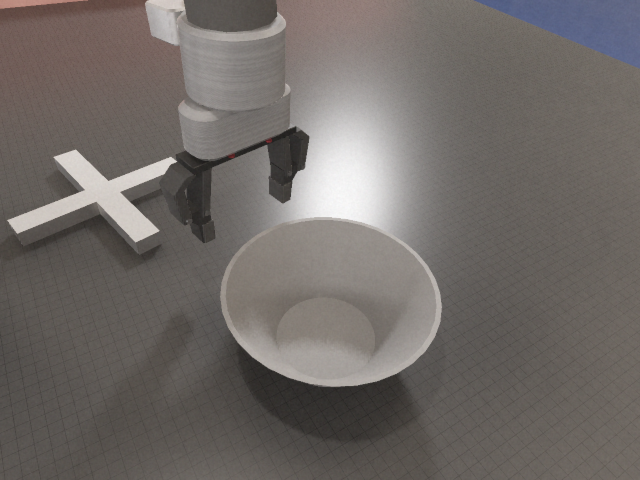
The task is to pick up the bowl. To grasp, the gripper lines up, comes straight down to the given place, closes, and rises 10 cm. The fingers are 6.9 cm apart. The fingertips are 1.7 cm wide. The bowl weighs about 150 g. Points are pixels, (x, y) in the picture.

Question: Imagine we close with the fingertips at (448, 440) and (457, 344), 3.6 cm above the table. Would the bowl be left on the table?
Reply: Yes
